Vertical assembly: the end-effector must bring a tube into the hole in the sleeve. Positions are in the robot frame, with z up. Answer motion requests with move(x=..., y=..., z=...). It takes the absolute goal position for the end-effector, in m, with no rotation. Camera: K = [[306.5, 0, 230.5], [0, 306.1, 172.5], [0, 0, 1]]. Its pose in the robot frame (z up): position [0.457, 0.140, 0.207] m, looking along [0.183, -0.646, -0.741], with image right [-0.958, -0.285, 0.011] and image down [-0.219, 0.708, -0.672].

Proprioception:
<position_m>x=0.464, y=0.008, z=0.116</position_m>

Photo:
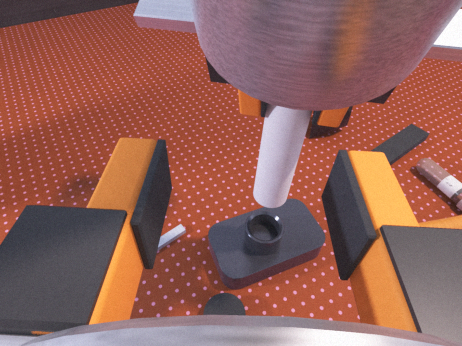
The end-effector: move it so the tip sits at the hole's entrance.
move(x=0.464, y=0.008, z=0.077)
